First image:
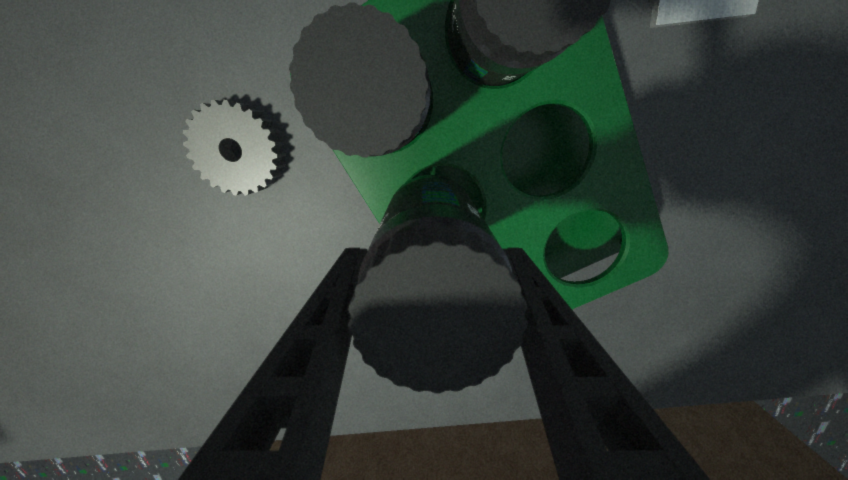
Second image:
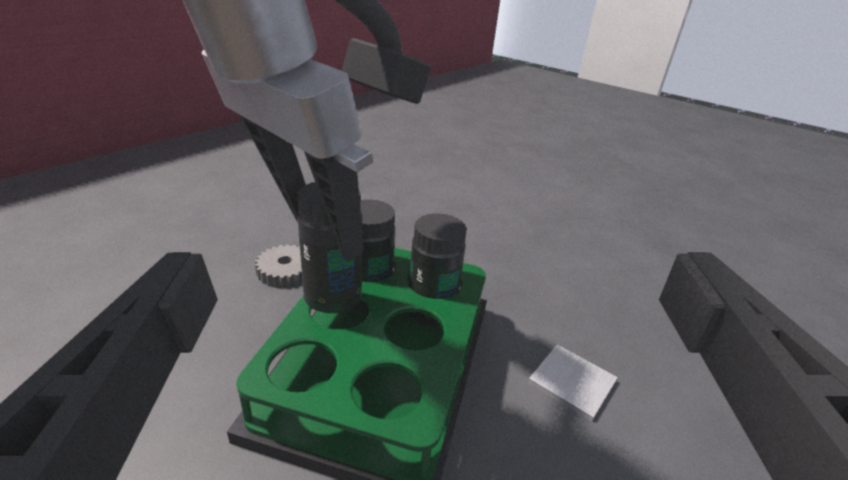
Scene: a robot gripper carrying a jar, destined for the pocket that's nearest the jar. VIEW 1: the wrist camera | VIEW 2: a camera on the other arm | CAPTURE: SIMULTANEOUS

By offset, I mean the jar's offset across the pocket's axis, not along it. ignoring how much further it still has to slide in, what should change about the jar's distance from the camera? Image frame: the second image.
make it closer

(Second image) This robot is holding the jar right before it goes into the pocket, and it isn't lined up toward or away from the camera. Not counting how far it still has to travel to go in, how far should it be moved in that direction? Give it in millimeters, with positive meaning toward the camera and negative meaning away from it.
+3.5 mm

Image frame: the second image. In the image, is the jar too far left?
Yes
